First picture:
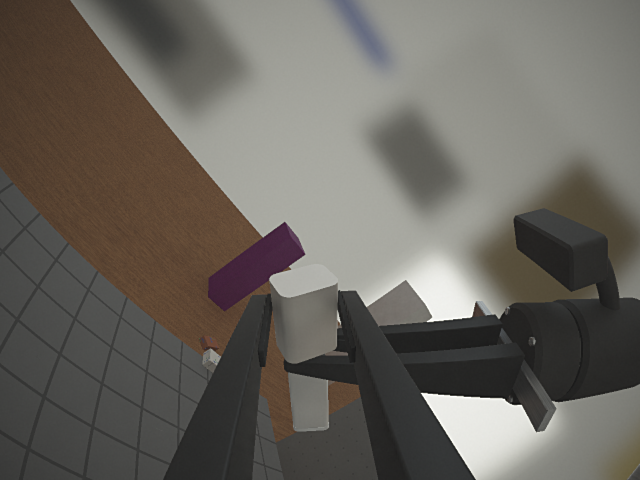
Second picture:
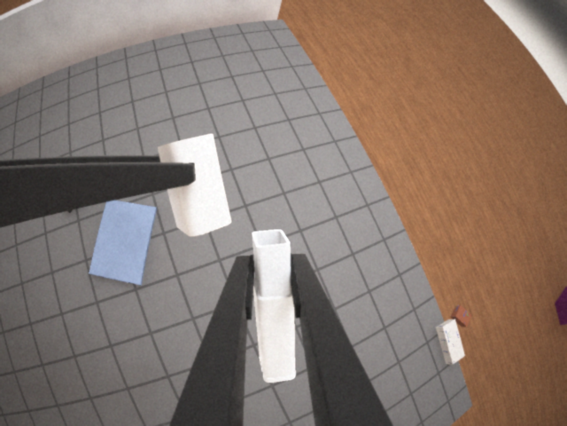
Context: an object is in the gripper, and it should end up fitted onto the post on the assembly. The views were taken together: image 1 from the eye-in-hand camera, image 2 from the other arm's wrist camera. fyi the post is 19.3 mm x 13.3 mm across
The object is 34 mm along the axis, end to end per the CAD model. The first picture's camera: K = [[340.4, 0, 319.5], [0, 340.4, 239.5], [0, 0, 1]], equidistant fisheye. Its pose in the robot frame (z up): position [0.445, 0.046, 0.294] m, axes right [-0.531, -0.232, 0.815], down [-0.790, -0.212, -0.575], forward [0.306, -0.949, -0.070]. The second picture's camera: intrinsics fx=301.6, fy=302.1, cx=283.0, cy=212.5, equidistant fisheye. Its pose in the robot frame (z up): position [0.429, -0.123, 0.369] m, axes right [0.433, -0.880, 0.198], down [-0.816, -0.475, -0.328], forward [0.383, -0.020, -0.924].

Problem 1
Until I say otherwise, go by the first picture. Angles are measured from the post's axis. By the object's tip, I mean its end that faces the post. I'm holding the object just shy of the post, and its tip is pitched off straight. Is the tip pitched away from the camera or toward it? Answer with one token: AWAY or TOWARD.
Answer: AWAY
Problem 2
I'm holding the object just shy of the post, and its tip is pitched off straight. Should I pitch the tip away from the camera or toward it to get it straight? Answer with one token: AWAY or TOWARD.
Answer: TOWARD
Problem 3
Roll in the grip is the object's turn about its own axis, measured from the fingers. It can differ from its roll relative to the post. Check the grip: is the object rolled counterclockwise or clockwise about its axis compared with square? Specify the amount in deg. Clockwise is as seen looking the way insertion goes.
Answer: Counterclockwise, 23°
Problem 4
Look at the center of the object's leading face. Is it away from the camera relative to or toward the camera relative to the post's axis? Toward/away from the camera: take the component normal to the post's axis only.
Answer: Toward
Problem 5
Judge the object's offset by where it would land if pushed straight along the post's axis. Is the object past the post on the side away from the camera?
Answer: No
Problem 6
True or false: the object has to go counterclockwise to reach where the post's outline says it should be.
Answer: False.
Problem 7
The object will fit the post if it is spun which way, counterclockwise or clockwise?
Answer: clockwise
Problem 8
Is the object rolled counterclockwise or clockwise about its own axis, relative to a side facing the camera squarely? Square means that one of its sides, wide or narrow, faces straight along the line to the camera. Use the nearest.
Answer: Counterclockwise
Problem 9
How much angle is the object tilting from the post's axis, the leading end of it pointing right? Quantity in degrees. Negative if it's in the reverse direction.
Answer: 0
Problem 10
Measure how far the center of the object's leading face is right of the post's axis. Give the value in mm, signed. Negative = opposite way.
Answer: 0.1
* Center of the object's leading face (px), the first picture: [306, 344]
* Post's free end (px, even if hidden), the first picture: [305, 327]
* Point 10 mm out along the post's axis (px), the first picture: [304, 311]
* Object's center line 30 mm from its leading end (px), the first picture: [303, 288]
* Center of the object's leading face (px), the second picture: [202, 224]
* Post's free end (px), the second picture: [270, 237]
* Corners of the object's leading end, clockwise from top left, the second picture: [175, 226], [212, 213], [235, 223], [191, 238]
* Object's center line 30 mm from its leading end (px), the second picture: [185, 150]
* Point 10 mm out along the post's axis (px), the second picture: [269, 214]
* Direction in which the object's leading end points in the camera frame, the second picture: [0.17, 0.94, 0.28]
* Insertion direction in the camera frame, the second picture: [0.03, 0.97, 0.26]
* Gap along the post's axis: 7.9 mm
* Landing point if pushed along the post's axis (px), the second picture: [205, 243]
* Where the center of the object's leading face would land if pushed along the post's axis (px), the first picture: [307, 359]
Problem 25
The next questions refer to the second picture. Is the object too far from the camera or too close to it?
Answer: Too close to the camera, by 0.8 mm.
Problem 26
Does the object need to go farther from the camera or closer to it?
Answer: Farther from the camera, by 0.8 mm.
